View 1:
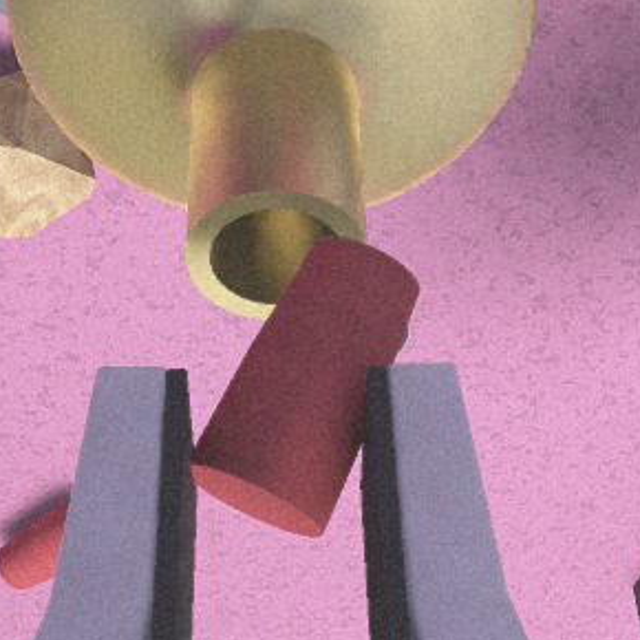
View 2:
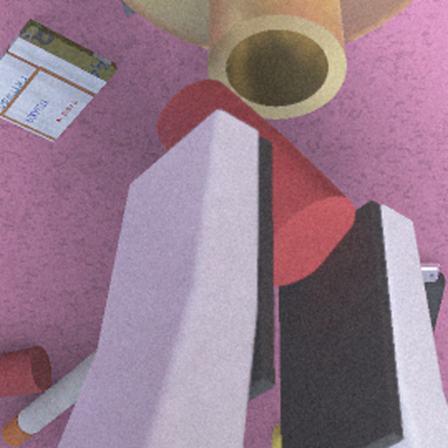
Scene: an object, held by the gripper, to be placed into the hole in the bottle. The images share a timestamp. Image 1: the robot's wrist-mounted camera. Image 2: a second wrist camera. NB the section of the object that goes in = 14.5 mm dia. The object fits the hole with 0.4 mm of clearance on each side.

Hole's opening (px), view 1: [277, 258]
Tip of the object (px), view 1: [366, 268]
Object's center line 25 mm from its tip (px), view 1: [263, 479]
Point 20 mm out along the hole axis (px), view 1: [279, 396]
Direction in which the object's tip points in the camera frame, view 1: [0.41, -0.87, 0.28]
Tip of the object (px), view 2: [193, 114]
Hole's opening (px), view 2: [277, 69]
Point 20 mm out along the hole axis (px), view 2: [281, 168]
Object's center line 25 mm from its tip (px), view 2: [296, 229]
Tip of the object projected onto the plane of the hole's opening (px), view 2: [195, 69]
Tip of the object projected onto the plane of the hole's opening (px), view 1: [362, 206]

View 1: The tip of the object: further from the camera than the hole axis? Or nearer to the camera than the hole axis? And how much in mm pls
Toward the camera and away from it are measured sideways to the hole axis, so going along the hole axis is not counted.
Nearer, 7.4 mm

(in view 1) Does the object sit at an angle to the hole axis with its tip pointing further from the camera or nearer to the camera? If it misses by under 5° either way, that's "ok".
Nearer

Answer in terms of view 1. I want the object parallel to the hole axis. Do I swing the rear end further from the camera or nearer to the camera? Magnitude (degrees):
Nearer, 21°

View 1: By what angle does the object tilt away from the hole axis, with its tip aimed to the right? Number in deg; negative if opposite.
27
